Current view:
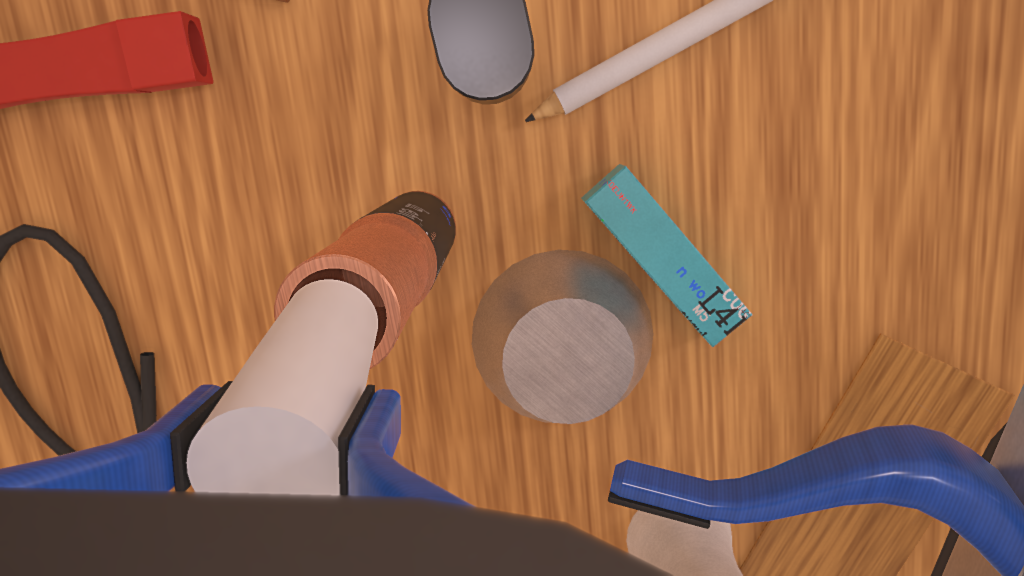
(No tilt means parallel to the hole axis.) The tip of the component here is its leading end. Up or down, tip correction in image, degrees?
Down 10°

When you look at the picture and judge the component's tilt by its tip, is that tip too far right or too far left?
The tip is too far left.

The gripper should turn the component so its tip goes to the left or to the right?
So the tip goes to the right.
